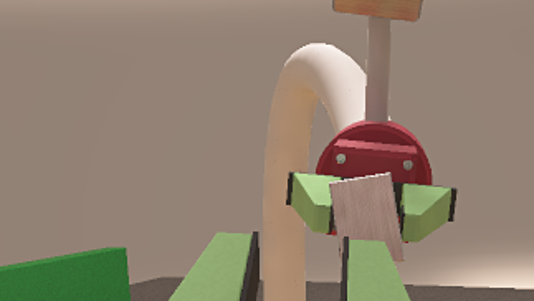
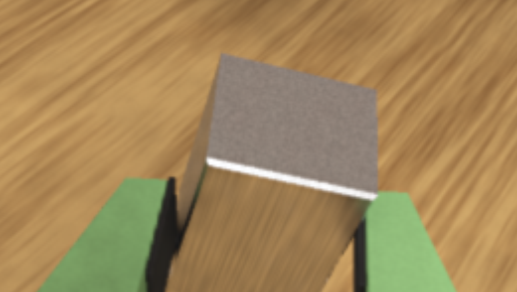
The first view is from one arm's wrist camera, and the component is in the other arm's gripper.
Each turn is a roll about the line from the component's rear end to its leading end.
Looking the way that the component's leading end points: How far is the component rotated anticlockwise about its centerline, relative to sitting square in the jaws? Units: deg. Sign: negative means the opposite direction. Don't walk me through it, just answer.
-15

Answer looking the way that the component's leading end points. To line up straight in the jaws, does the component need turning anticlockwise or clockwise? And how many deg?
Anticlockwise, 15 degrees

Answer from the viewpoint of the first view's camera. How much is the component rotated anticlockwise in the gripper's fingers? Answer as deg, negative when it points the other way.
15
